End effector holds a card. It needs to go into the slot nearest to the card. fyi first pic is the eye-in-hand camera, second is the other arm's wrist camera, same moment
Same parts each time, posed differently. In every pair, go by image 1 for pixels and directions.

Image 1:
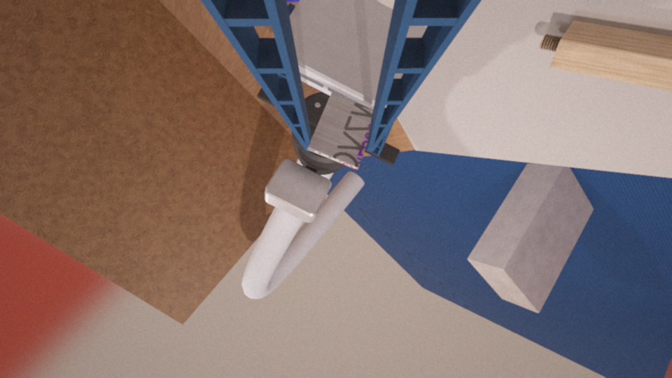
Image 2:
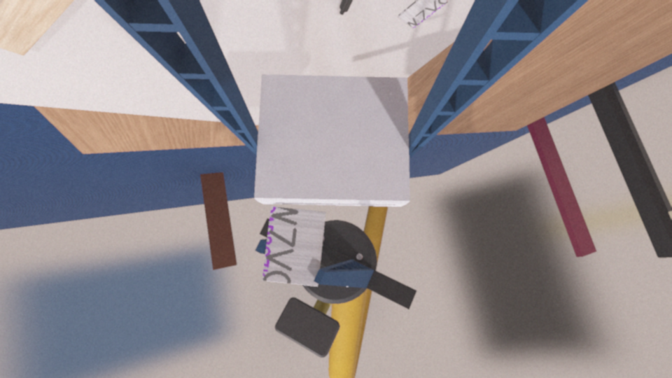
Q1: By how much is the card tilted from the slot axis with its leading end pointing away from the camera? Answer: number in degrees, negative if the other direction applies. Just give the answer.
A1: 4
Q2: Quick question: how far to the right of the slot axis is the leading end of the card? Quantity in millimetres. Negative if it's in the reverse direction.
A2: 3
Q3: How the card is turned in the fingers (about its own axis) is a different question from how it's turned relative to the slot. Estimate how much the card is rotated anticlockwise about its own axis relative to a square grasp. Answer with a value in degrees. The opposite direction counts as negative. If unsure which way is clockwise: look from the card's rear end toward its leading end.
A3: -12
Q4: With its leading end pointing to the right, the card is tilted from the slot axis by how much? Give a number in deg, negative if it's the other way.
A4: -5
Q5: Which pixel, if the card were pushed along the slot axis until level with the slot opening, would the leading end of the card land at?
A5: [356, 99]

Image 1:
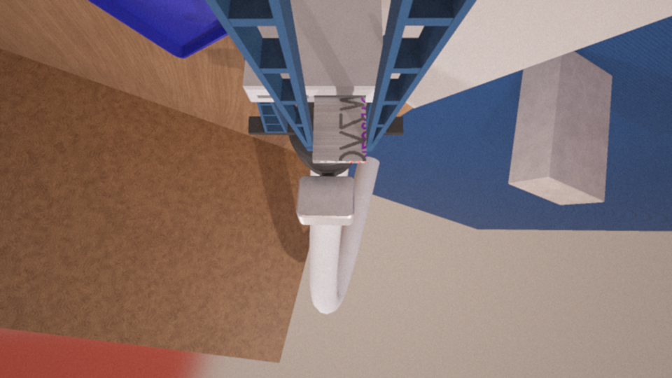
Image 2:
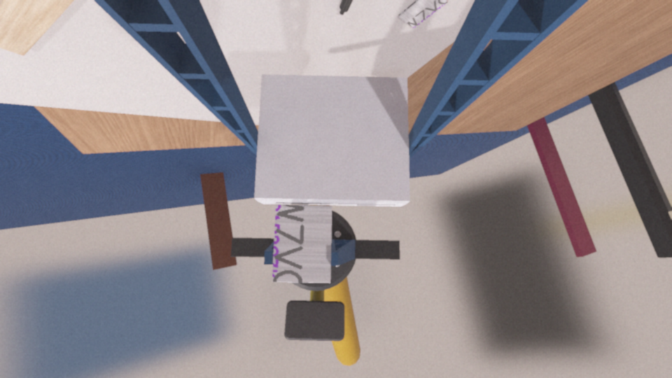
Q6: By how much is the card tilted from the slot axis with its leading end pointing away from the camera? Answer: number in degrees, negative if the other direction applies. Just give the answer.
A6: 0
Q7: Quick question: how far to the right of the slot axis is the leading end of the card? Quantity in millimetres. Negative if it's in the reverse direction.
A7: 0
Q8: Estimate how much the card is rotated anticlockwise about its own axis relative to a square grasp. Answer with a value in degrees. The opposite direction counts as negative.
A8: 0
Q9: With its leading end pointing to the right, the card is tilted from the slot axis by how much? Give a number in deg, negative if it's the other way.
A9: 0
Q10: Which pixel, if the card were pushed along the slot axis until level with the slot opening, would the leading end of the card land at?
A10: [339, 96]
